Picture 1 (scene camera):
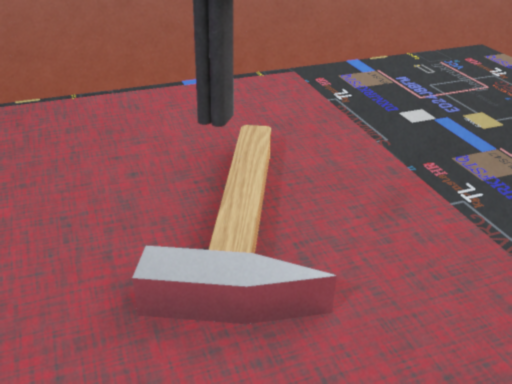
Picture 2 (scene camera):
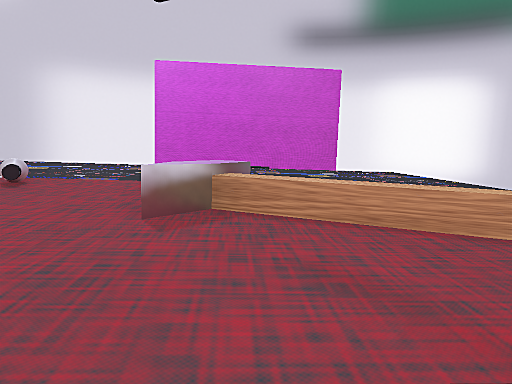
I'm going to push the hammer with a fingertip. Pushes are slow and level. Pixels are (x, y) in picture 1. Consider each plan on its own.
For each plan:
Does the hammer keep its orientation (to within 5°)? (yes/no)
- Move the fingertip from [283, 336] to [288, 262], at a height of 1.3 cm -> no
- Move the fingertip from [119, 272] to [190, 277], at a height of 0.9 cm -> yes
